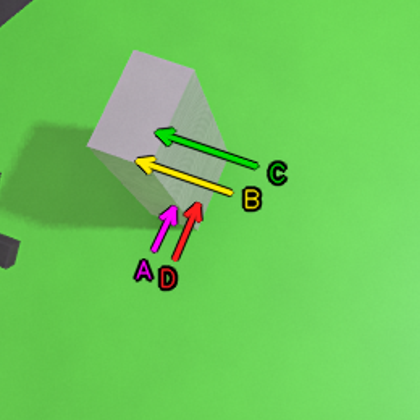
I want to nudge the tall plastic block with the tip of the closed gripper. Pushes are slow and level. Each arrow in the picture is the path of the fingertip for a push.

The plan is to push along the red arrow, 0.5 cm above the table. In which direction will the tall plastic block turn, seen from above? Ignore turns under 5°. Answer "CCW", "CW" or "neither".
CCW
